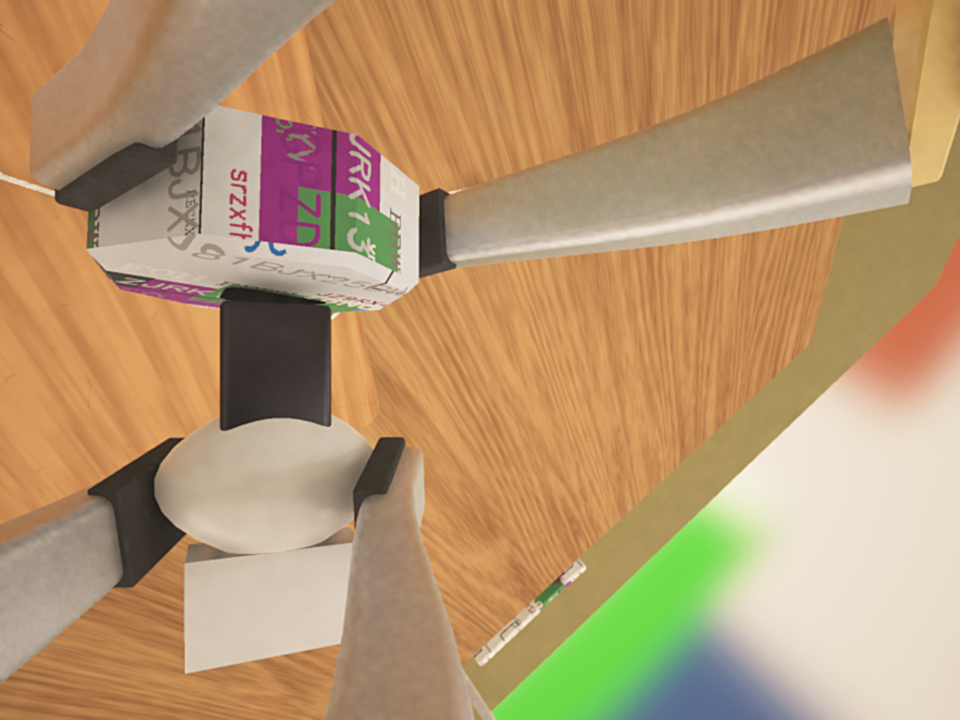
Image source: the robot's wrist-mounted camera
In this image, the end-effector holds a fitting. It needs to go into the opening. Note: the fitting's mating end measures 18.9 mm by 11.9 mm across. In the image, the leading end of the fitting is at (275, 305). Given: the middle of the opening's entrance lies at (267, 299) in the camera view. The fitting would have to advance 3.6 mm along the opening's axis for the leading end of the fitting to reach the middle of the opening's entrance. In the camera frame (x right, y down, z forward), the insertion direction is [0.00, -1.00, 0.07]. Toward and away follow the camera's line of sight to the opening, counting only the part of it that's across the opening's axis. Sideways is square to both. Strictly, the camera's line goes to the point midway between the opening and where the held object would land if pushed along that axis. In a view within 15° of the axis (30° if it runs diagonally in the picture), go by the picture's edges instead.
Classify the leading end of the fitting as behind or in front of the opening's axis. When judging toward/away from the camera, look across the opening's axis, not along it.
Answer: In front
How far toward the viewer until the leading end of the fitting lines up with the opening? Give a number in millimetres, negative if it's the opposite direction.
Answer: -14
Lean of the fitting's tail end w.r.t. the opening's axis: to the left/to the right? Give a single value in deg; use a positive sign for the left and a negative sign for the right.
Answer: -1
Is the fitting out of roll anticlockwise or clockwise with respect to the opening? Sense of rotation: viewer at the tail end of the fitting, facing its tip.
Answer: Anticlockwise
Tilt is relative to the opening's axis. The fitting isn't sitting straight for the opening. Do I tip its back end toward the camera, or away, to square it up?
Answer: Toward
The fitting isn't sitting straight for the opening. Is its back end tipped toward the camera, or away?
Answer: Away
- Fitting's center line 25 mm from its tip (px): (275, 439)
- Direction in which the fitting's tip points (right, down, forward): [0.01, -1.00, -0.02]
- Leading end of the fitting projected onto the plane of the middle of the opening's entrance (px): (276, 286)
